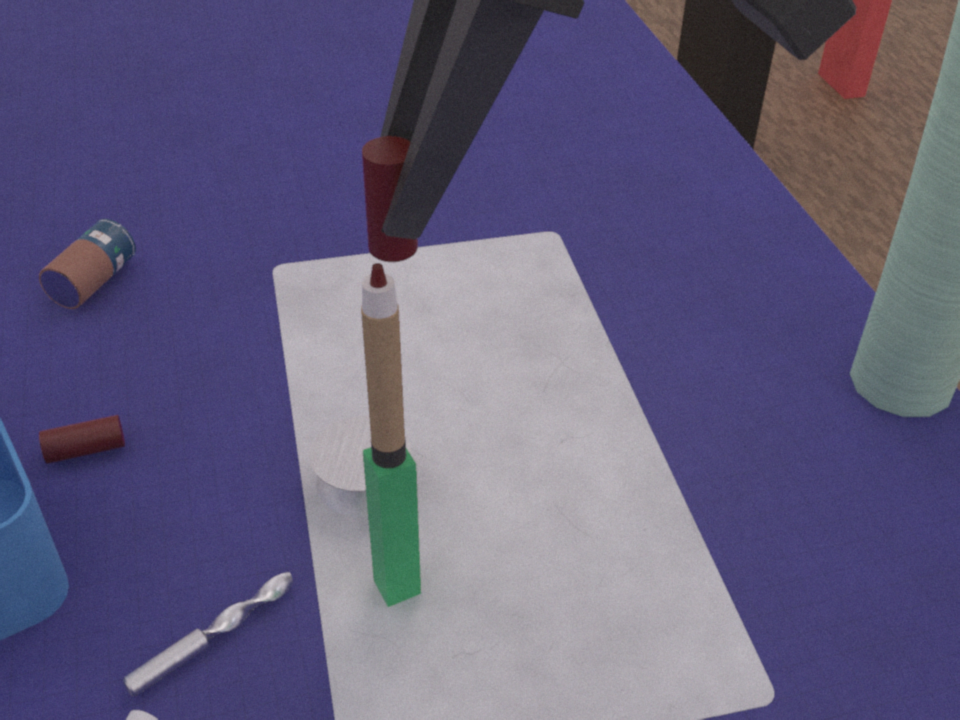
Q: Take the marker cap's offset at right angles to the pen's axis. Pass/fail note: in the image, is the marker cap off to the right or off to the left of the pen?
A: Off to the right
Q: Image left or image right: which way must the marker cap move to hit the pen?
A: Image left
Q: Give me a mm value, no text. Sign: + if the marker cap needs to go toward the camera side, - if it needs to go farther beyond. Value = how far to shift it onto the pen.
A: 1.2
